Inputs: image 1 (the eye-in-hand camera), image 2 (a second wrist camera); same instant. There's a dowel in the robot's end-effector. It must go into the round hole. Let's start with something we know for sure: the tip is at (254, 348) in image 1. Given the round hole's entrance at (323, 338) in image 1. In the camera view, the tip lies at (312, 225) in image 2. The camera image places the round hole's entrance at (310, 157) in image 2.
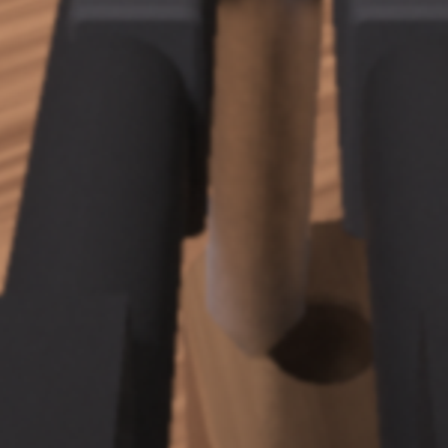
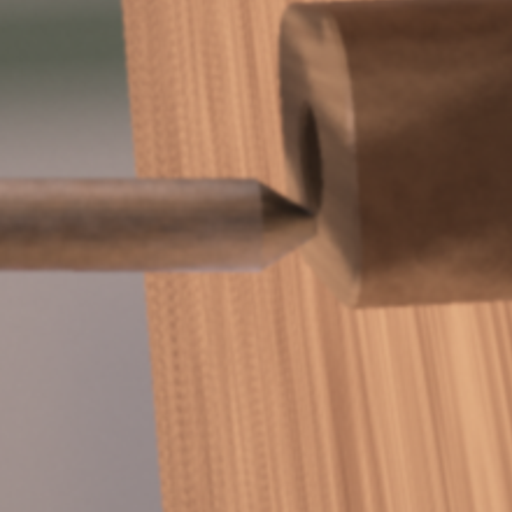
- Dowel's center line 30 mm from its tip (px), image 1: (268, 32)
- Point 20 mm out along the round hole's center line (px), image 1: (326, 144)
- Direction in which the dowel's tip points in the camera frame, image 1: [-0.04, 0.90, 0.43]
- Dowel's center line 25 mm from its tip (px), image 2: (22, 224)
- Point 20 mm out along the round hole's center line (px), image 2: (79, 170)
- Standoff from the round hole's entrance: 0 mm
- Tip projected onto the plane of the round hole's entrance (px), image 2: (315, 225)
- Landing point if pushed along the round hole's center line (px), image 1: (254, 350)
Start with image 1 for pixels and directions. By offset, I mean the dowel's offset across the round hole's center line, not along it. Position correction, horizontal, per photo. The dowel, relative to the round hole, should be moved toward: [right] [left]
Right
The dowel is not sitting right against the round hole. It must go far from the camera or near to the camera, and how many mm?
Far from the camera, by 1 mm.
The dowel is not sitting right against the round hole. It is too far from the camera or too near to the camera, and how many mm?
Too near to the camera, by 1 mm.
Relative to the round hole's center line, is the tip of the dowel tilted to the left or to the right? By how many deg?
Left, 2°
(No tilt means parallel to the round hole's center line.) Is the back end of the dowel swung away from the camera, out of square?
Yes
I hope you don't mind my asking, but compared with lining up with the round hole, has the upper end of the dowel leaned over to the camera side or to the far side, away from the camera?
Far side
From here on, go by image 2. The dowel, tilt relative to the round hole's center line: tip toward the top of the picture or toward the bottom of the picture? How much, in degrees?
Down, 3°
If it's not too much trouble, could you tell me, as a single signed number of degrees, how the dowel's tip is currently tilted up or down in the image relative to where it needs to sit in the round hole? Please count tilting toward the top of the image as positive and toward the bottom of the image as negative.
-3°
